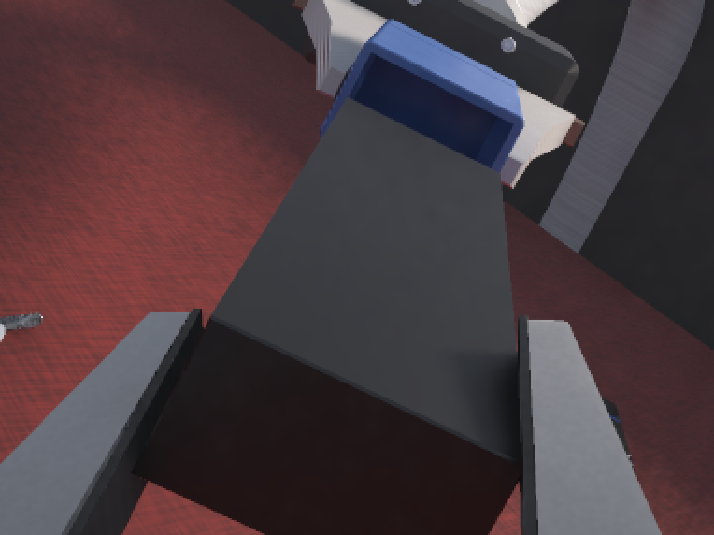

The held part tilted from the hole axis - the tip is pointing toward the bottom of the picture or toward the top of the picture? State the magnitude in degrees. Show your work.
Tip at (403, 174)
50 mm back along its center line: (373, 295)
If it were straight, that would be at (370, 283)
The difference has a component of 12.6 px toward the bottom of the picture
At about 7.43 px/mm, that's 12.6 / 7.43 = 1.7 mm
Its tail end leans asin(1.7 / 50) = 2° that way, so its tip points toward the top of the picture
So: up, 2°
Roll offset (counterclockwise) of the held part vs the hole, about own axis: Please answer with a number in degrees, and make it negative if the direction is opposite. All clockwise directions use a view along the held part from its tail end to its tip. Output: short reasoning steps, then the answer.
Across its tip, its midline runs from (327, 136) to (479, 212)
Matched to the hole, that would run from (327, 136) to (479, 211)
So it's rolled about 0°
So: 0
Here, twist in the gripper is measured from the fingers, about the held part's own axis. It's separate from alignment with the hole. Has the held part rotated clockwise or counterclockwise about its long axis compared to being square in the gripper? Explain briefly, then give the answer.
Across its tip, its midline runs from (327, 136) to (479, 212)
Square in the fingers, that would run from (318, 173) to (489, 175)
So it's rolled about 26° clockwise
So: clockwise
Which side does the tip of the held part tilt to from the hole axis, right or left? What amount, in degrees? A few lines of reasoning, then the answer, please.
Tip at (403, 174)
50 mm back along its center line: (373, 295)
If it were straight, that would be at (370, 283)
The difference has a component of 2.9 px right
At about 7.68 px/mm, that's 2.9 / 7.68 = 0.4 mm
Its tail end leans asin(0.4 / 50) = 0° that way
So: 0°
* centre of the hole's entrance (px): (422, 128)
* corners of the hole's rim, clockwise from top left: (371, 52), (514, 124), (472, 203), (330, 132)
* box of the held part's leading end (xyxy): [307, 96, 500, 250]
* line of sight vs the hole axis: 14°
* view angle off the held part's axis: 19°
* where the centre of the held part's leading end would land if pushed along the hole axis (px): (414, 141)
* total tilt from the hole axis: 2°
